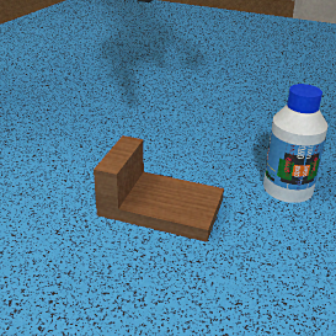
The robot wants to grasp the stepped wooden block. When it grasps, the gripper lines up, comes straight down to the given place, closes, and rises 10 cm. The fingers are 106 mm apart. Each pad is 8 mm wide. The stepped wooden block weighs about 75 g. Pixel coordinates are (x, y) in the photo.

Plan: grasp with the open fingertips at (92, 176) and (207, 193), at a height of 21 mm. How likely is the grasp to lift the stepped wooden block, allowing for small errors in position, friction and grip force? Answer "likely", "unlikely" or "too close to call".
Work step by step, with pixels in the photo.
Way in: clear.
The fingers overlap it by 28 mm from their tips.
Width at the pads: 21 mm
Once gripped, the pads press on it head-on.
Weight: about 75 g
Center of mass: (146, 190), 25 mm horizontally from the middle of where it's gripped
The pads can hold that.
Answer: likely
